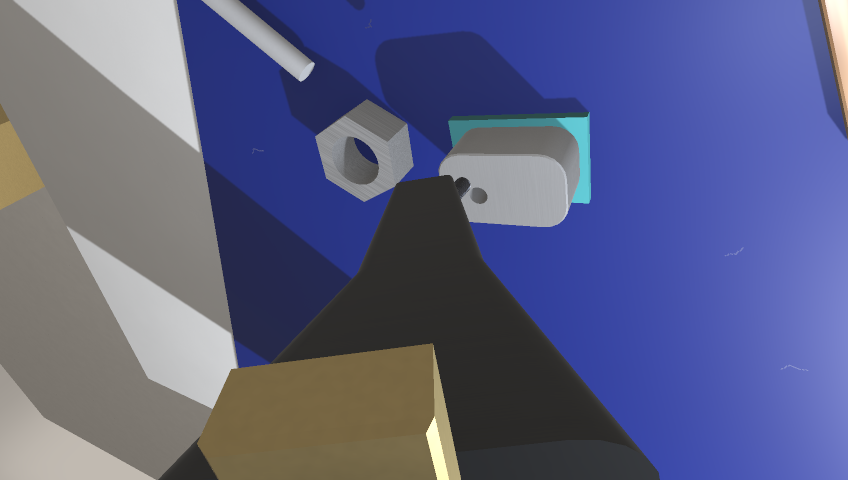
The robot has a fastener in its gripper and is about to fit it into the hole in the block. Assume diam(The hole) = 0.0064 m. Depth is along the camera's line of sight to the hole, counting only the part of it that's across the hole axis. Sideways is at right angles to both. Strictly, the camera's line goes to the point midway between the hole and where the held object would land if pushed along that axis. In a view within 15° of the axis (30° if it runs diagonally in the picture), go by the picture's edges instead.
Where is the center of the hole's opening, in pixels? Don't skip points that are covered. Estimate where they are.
(478, 195)
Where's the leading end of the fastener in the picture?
(463, 184)
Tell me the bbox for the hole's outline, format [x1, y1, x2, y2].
[469, 187, 487, 203]
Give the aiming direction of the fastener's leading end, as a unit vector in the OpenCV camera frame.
[0.45, -0.50, 0.74]
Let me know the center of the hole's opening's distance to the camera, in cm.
16.9 cm
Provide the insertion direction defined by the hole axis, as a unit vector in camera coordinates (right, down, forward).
[0.40, -0.56, 0.73]
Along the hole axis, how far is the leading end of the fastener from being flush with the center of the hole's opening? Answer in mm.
12.0 mm
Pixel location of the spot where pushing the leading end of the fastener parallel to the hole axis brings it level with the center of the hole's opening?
(476, 165)
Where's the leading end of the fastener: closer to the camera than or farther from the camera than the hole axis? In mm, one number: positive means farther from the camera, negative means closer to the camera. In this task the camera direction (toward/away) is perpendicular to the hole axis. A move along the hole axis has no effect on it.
-9.6
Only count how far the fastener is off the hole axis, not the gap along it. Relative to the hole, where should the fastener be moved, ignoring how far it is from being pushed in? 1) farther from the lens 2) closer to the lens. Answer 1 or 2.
1
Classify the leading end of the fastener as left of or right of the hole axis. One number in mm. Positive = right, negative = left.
-6.0
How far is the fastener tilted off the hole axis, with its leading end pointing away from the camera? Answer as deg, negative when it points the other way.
2
